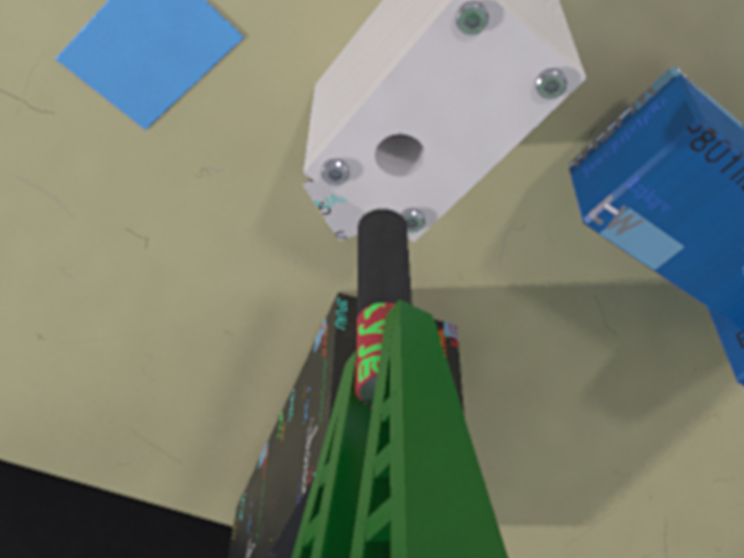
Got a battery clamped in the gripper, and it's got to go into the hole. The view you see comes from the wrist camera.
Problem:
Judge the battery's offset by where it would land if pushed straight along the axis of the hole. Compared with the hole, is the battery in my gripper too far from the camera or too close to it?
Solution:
It's too close to the camera.
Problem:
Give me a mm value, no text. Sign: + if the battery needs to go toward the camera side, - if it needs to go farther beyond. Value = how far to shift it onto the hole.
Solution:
-1.6
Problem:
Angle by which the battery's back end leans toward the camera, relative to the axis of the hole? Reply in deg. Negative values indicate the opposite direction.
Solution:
-1.0
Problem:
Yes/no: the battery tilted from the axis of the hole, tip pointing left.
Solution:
Yes
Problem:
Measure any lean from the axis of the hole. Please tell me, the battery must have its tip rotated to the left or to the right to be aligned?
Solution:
To the right.
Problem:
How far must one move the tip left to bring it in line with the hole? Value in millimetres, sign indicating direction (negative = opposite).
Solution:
-3.9
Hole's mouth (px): (400, 155)
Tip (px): (382, 226)
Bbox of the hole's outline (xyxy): [374, 133, 425, 176]
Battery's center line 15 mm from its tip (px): (383, 276)
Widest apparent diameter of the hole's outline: 51 px
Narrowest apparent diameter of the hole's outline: 43 px
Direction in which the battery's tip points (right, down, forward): [-0.05, -0.73, 0.69]
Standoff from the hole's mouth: 28.6 mm
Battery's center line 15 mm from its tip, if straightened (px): (381, 275)
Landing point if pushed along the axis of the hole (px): (383, 149)
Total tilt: 1.8 degrees
